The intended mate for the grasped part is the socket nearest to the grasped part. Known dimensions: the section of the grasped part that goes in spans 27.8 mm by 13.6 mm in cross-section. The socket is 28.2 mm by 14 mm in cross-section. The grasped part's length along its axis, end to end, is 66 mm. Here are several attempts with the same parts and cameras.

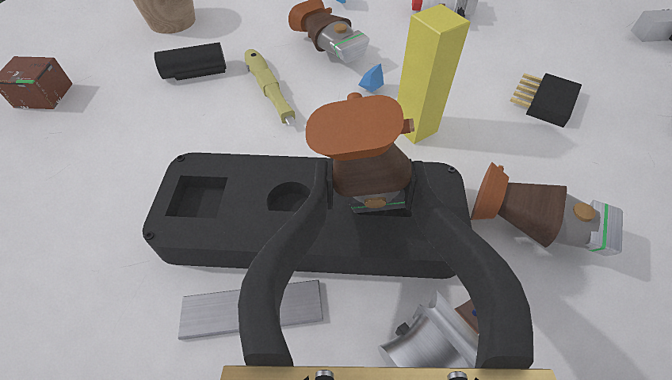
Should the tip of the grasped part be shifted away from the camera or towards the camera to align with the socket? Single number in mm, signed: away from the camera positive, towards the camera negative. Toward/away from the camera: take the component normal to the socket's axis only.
0
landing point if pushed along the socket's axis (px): [379, 203]
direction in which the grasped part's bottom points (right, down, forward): [0.25, 0.42, 0.87]

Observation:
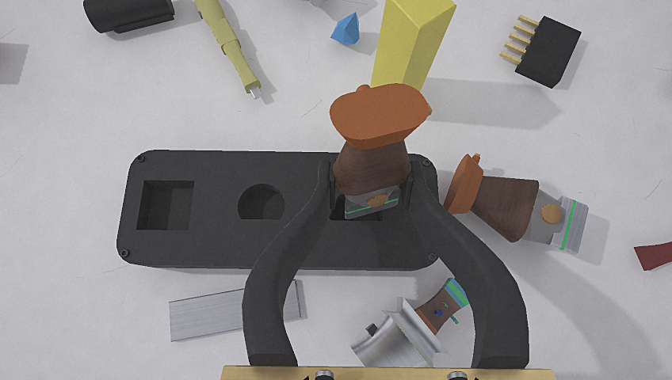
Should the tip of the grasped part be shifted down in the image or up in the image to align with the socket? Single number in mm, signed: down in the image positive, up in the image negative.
2
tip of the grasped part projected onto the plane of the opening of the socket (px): [366, 204]
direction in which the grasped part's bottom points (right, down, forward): [0.01, 0.53, 0.85]

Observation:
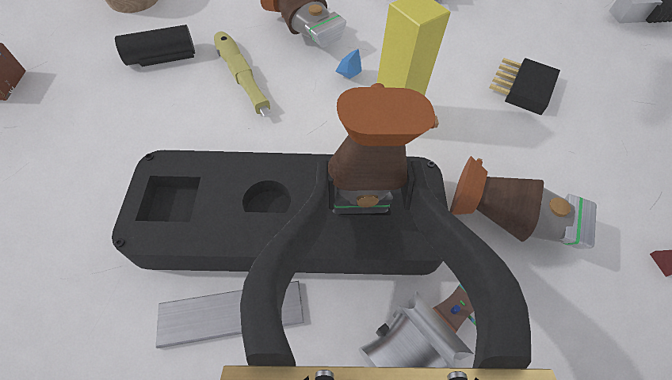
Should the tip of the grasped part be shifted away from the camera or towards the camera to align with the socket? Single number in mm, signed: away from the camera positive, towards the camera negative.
1
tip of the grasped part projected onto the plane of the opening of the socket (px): [358, 203]
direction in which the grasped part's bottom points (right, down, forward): [-0.10, 0.53, 0.84]

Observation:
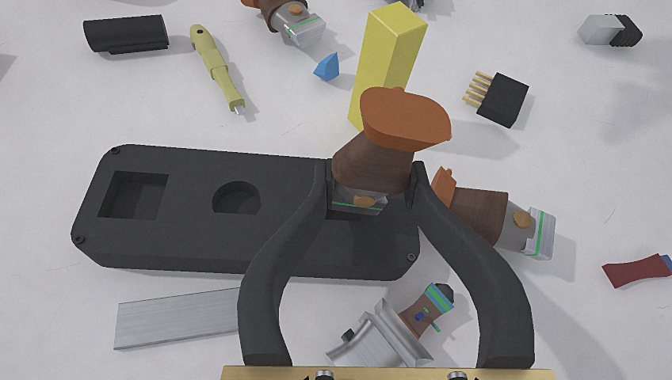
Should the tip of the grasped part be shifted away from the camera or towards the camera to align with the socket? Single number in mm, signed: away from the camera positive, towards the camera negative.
-3
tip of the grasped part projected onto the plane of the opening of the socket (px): [349, 205]
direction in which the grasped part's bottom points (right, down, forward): [-0.27, 0.50, 0.82]

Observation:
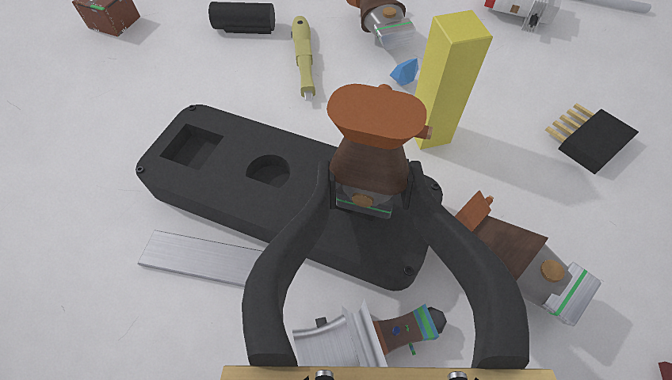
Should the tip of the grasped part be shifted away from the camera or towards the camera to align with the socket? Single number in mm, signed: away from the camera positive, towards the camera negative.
2
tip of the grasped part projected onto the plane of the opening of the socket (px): [365, 205]
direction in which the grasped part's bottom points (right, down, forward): [0.01, 0.53, 0.85]

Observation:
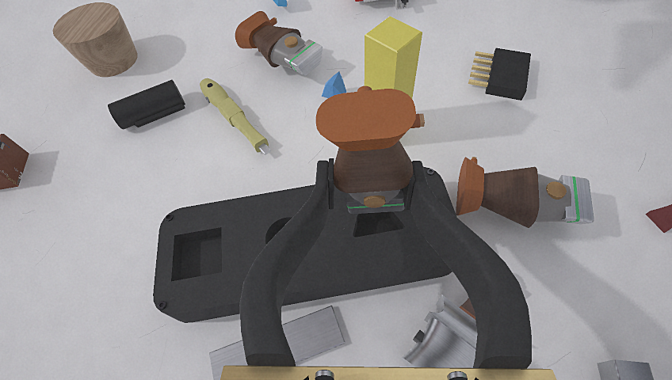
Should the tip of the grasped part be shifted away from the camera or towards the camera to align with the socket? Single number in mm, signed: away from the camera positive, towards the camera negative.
-3
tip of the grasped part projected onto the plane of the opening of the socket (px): [375, 217]
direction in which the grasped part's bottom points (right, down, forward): [0.15, 0.49, 0.86]

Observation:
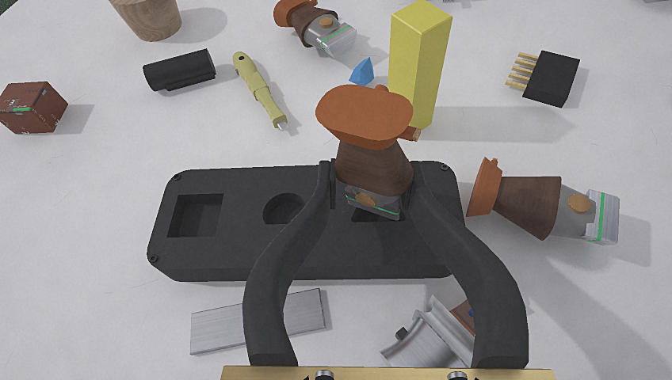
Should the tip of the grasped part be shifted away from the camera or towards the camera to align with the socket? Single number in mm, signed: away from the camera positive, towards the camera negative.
0
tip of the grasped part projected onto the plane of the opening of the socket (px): [377, 209]
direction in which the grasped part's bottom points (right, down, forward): [0.18, 0.52, 0.83]

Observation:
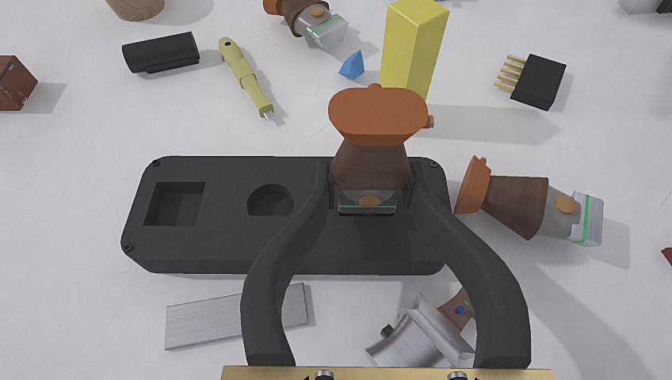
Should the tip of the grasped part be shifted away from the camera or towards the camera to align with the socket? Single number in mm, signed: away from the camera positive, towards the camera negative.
0
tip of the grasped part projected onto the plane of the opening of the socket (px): [366, 204]
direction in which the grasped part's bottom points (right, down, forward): [0.01, 0.53, 0.85]
